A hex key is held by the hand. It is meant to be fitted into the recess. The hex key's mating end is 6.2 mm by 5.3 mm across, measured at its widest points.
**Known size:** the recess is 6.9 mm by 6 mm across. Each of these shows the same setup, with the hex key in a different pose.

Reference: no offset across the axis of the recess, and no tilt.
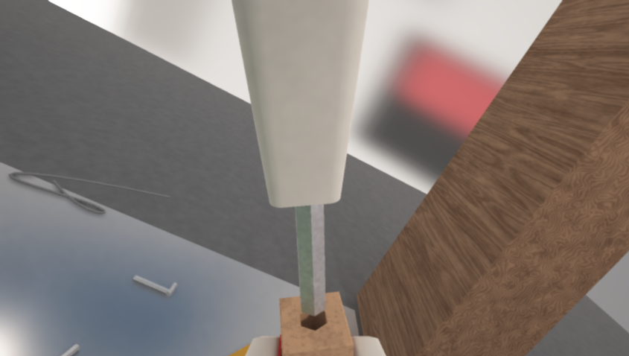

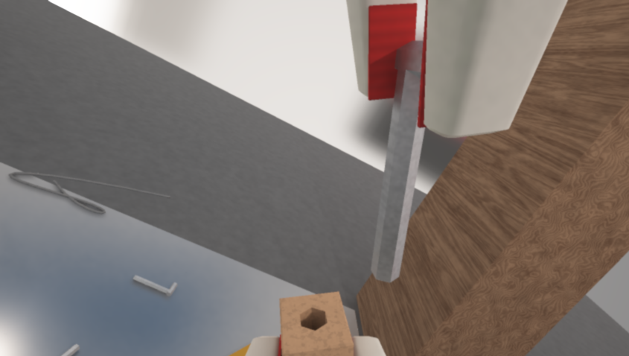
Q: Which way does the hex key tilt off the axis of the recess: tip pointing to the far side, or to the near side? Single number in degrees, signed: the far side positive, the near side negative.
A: -2

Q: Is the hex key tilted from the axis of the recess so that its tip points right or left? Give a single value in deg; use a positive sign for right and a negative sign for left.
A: -4
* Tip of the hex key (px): [384, 274]
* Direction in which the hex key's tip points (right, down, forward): [-0.05, 0.93, 0.37]

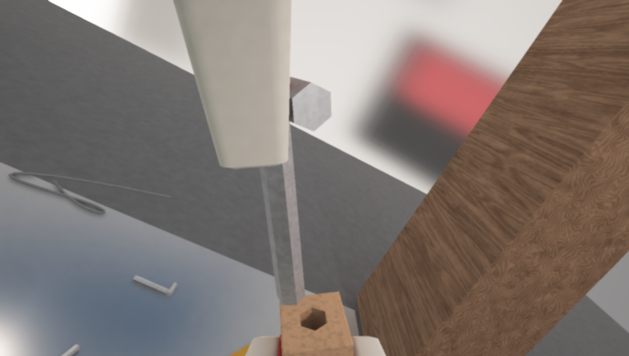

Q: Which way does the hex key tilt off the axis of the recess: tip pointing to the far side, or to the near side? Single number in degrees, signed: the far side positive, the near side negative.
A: 1

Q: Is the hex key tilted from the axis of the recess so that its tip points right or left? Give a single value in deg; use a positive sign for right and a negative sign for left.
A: 2
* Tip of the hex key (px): [291, 297]
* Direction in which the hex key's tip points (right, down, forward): [0.05, 0.90, 0.43]

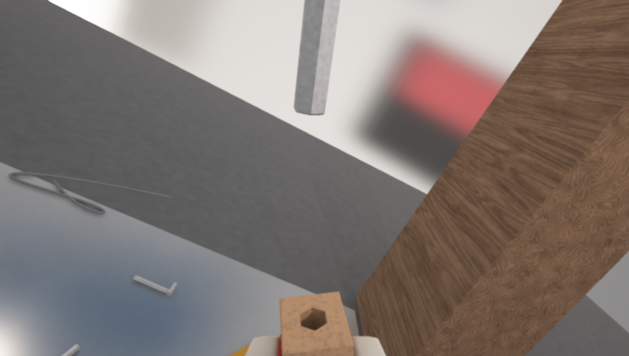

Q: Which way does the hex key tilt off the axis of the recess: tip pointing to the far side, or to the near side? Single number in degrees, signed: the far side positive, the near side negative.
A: -1

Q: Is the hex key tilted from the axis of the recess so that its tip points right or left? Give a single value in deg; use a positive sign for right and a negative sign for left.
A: -9
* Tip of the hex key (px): [308, 112]
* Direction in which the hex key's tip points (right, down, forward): [-0.13, 0.92, 0.38]

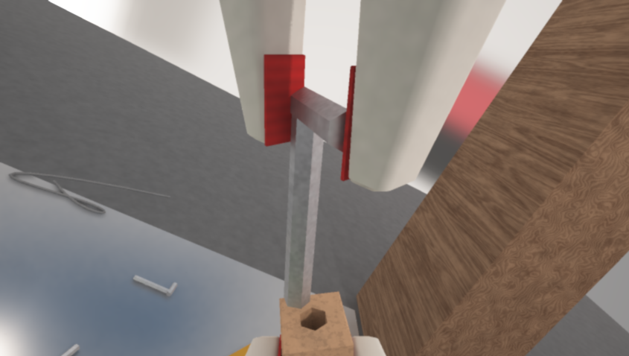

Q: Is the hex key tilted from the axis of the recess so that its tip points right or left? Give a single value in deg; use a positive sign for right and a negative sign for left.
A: -6
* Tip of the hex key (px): [296, 300]
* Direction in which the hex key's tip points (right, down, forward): [-0.07, 0.91, 0.40]

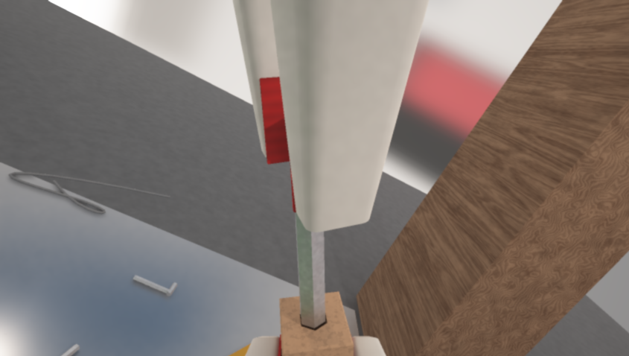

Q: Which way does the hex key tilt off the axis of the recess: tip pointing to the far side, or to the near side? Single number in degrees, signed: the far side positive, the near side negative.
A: 0

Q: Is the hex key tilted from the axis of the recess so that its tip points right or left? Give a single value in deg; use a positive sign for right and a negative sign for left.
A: 0
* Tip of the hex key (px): [312, 318]
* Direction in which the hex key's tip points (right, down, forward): [0.02, 0.92, 0.40]

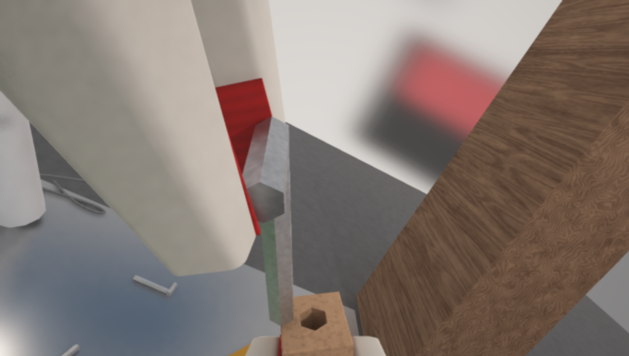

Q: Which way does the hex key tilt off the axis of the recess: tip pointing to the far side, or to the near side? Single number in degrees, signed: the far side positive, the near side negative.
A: 10

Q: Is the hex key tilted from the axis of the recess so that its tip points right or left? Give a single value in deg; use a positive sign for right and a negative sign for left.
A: -2
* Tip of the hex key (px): [281, 314]
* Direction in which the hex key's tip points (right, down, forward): [-0.02, 0.83, 0.55]

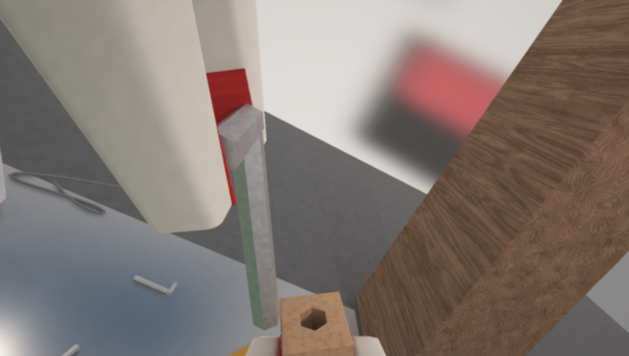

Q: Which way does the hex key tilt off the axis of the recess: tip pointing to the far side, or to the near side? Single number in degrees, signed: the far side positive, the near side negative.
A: 0

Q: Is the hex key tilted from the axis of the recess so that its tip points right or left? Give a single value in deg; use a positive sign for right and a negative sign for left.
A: 0
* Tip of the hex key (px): [266, 320]
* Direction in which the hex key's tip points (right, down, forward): [0.03, 0.92, 0.40]
